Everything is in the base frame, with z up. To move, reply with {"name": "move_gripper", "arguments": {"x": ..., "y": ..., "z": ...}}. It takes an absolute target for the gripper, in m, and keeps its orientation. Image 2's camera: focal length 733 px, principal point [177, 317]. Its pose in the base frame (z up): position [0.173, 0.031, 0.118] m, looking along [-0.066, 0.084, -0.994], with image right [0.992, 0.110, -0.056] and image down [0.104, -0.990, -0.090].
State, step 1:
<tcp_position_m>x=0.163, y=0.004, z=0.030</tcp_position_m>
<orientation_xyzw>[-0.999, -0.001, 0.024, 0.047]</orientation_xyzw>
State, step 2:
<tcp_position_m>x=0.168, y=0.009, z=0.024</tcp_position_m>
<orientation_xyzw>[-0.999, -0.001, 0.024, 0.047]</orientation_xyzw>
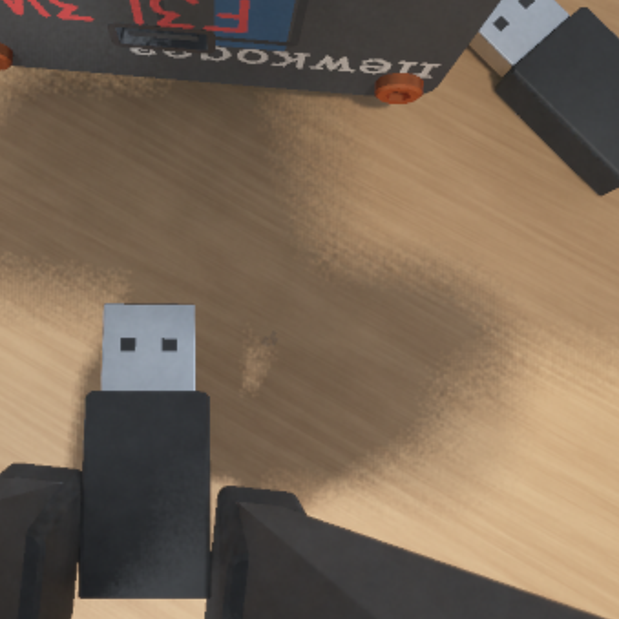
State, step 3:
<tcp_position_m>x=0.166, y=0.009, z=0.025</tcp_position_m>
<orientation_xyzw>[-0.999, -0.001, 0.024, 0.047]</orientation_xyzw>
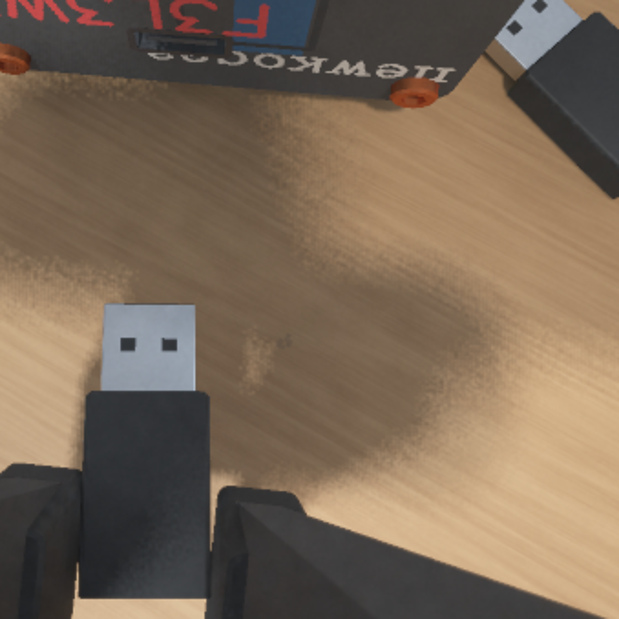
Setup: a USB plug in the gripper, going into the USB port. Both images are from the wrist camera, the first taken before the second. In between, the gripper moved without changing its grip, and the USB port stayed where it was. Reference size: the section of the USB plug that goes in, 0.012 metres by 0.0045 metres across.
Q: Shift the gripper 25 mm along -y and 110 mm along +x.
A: {"name": "move_gripper", "arguments": {"x": 0.276, "y": -0.016, "z": 0.025}}
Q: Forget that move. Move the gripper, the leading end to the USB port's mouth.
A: {"name": "move_gripper", "arguments": {"x": 0.166, "y": 0.046, "z": 0.025}}
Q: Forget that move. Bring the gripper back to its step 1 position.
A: {"name": "move_gripper", "arguments": {"x": 0.163, "y": 0.004, "z": 0.030}}
